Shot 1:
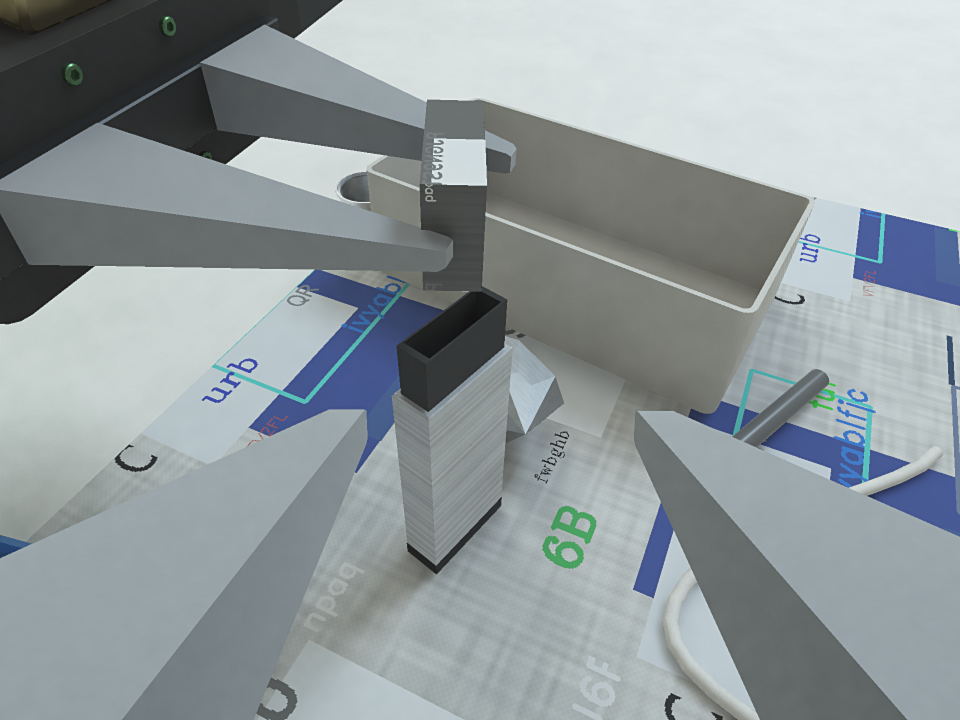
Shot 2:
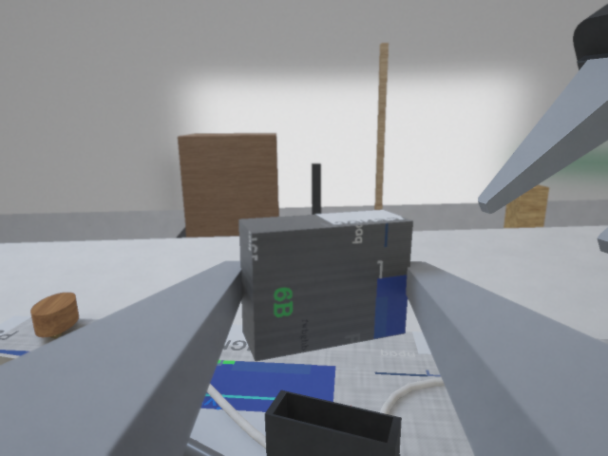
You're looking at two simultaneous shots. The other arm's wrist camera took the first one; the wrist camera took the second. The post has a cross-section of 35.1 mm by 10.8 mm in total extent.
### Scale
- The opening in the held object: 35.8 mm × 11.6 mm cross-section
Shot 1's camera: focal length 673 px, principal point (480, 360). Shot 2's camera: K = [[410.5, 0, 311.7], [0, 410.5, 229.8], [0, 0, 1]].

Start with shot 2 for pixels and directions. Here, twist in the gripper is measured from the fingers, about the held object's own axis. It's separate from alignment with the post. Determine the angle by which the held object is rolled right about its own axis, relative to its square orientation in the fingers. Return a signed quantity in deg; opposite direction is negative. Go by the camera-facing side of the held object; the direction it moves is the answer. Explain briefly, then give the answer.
Across its bottom, its midline runs from (248, 346) to (390, 322)
Square in the fingers, that would run from (247, 332) to (400, 335)
So it's rolled about 21° right
So: 21
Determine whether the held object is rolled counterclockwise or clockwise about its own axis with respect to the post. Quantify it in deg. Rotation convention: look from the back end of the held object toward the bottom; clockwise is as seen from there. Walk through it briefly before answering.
Across its bottom, its midline runs from (248, 346) to (390, 322)
Matched to the post, that would run from (255, 321) to (401, 348)
So it's rolled about 40° counterclockwise
So: 40° counterclockwise
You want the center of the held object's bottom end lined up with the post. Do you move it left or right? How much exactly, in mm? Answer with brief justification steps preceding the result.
Bottom at (324, 333), post at (332, 415)
Gap along the axis ≈ 24.9 mm
Pushed straight on, it lands at (324, 418)
Its miss has a component of 8.5 px left
Scale that way ≈ 3.75 px/mm
Offset = 8.5 / 3.75 = 2.3 mm
So: 2.3 mm right
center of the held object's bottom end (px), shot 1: (453, 243)
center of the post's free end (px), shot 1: (454, 321)
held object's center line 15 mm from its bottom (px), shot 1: (453, 192)
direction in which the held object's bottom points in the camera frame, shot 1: [-0.04, 0.69, 0.72]
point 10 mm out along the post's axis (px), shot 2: (332, 383)
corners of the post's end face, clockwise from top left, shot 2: (280, 389), (401, 417), (395, 447), (264, 413)
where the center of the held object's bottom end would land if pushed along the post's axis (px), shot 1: (454, 315)
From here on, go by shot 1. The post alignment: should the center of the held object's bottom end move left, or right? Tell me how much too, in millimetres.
0.0 mm
